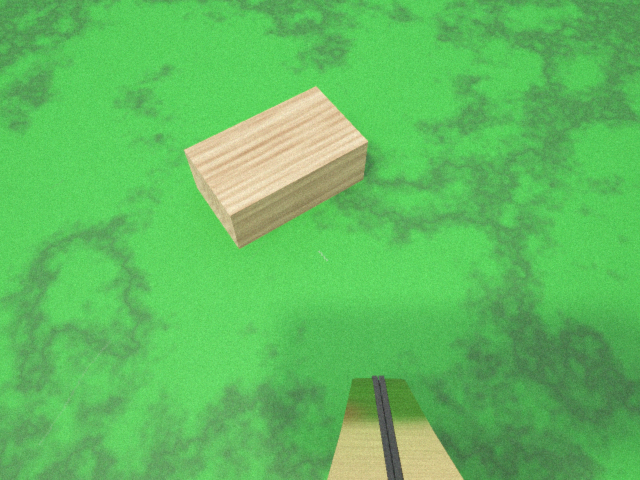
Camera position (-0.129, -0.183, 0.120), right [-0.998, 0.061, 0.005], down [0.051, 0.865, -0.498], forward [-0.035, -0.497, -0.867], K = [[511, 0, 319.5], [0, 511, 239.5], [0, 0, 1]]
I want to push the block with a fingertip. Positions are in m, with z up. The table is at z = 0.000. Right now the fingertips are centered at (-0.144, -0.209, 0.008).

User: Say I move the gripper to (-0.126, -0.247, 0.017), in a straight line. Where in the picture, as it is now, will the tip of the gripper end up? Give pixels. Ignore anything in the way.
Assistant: (284, 223)

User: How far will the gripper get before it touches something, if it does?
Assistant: All the way

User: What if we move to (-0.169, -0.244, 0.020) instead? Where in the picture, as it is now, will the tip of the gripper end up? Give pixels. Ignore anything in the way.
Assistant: (474, 218)

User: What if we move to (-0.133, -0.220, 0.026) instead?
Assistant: (324, 315)

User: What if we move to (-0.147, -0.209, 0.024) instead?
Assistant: (400, 370)
